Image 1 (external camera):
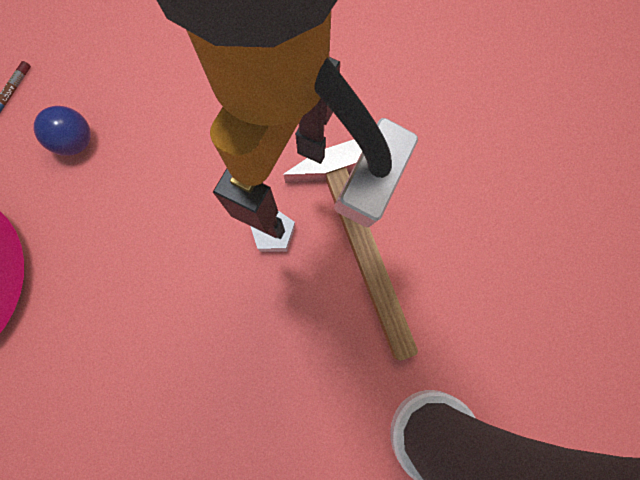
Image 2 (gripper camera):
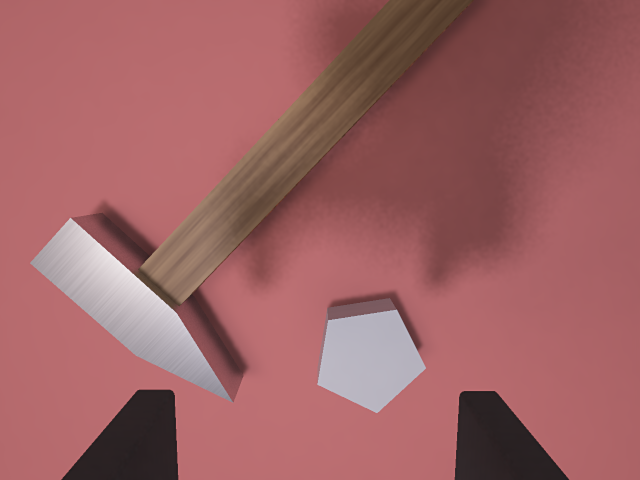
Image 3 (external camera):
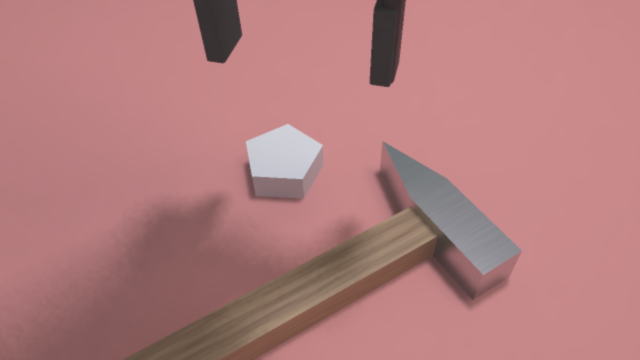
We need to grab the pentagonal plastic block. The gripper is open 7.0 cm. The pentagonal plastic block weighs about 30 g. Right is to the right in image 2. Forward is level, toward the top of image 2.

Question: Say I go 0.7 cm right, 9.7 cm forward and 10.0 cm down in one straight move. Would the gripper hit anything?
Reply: Yes
